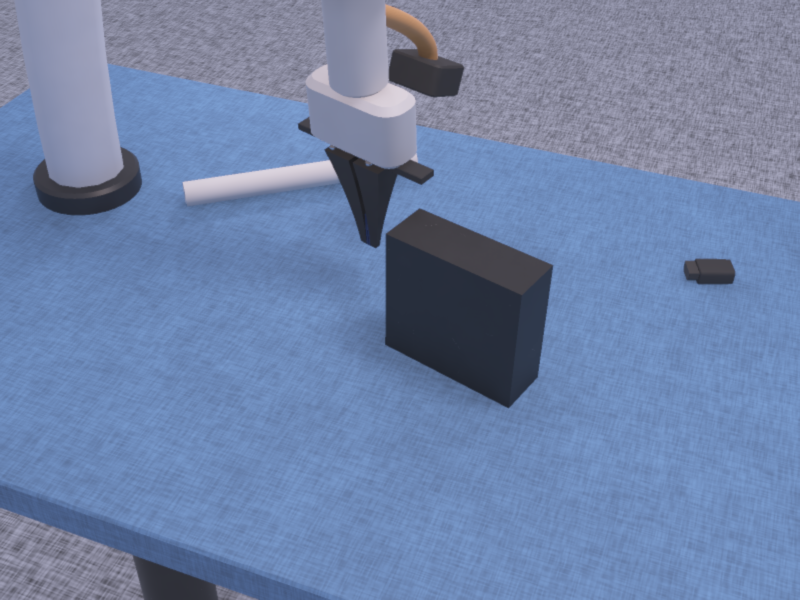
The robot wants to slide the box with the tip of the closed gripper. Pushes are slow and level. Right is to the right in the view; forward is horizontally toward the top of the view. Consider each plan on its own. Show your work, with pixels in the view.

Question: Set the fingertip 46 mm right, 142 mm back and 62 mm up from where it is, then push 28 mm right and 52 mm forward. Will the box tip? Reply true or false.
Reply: Center of mass: (463, 307)
Path: (438, 298) to (478, 249)
The push is 89 mm up, and the edge of the base is 20 mm past the center of mass.
Tipping takes table friction over about 0.2, and most tables have more.
Answer: true

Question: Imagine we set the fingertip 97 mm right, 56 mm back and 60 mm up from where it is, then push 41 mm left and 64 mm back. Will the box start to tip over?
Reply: Center of mass: (463, 307)
Path: (507, 222) to (452, 279)
The push is 88 mm up, and the edge of the base is 19 mm past the center of mass.
Tipping takes table friction over about 0.2, and most tables have more.
Answer: Yes
